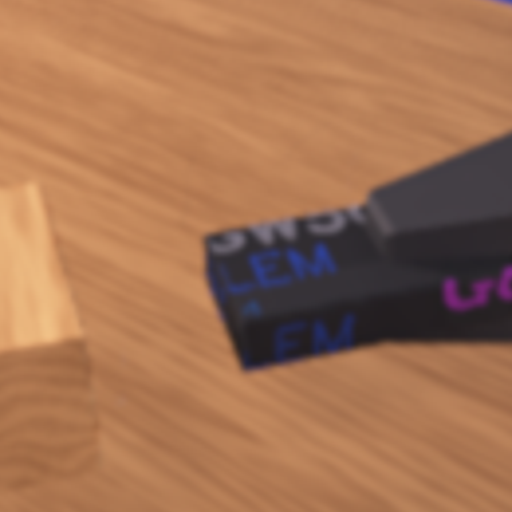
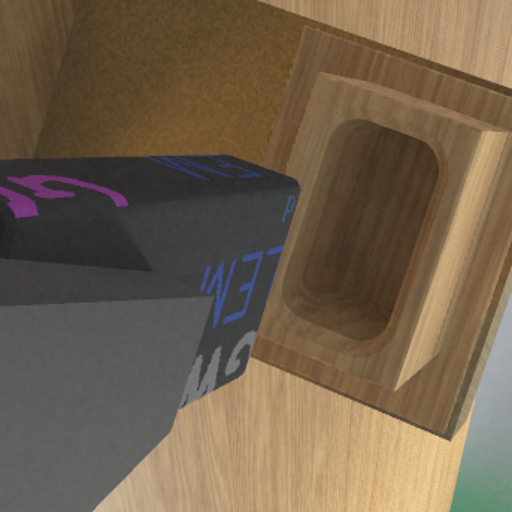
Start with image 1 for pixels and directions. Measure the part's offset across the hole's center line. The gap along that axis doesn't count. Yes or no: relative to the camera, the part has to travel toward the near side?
Yes
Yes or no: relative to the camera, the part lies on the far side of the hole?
Yes
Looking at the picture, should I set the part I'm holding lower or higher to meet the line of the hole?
higher
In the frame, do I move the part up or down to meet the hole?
up
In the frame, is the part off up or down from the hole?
down
